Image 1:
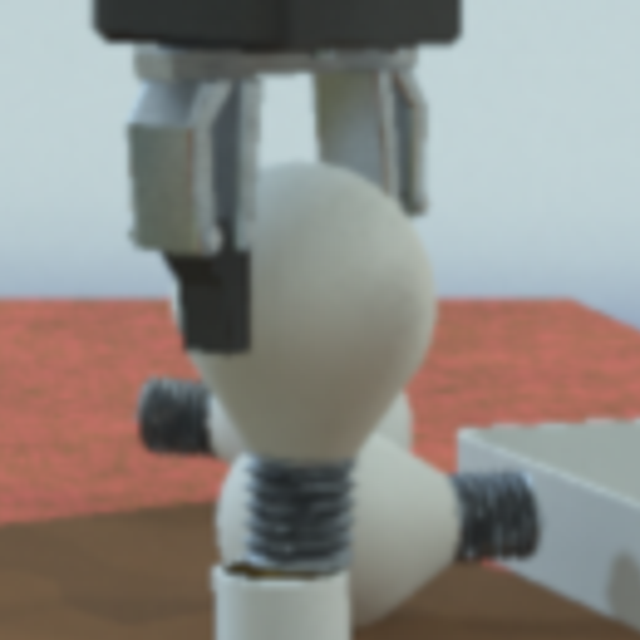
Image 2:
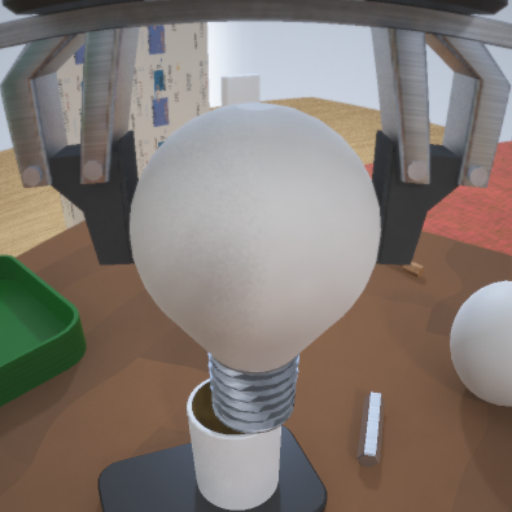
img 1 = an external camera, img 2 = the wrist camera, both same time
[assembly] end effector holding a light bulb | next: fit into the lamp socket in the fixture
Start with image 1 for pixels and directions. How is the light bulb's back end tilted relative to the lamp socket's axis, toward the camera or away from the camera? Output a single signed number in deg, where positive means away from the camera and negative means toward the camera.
-1

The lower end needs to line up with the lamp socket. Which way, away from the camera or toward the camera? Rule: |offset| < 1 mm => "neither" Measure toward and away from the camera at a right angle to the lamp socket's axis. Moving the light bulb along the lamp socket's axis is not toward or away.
Toward

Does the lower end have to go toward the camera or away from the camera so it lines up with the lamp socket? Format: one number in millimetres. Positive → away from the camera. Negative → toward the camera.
-4.6

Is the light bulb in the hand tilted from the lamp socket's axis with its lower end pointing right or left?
Left

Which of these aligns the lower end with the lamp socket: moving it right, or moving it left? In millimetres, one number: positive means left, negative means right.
3.9

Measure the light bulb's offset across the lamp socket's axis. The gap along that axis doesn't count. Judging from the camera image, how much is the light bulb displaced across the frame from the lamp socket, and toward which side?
3.9 mm toward the right
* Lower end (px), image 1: (298, 561)
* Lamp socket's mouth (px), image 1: (281, 569)
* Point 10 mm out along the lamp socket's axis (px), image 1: (280, 525)
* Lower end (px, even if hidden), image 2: (253, 404)
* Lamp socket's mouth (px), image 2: (234, 403)
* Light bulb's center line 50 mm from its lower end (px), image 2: (254, 262)
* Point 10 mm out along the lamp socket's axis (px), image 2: (233, 379)
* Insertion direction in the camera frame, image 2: [0.00, 0.80, 0.60]
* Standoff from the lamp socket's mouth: 0.8 mm
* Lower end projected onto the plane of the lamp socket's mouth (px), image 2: (253, 405)
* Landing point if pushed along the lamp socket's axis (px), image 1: (298, 565)

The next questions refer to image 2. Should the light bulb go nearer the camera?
No

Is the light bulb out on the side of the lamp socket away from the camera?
No
